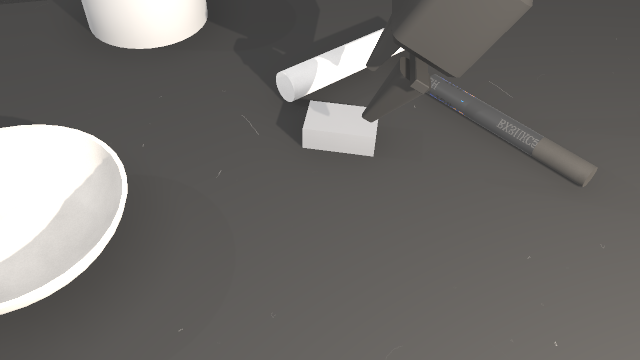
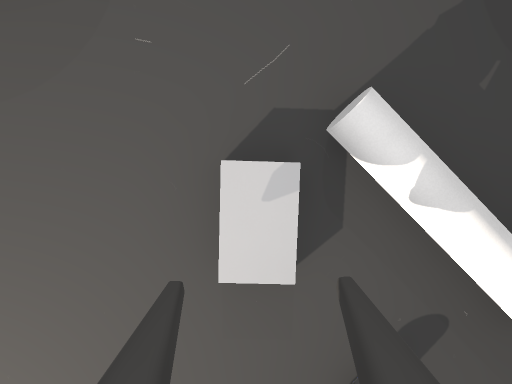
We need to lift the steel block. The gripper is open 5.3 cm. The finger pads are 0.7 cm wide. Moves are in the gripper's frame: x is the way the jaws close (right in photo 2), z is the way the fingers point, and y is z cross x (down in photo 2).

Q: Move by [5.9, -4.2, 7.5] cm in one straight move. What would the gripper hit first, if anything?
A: The plastic rod

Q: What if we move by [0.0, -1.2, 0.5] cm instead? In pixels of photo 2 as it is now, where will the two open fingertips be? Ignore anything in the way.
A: [181, 250] and [338, 247]
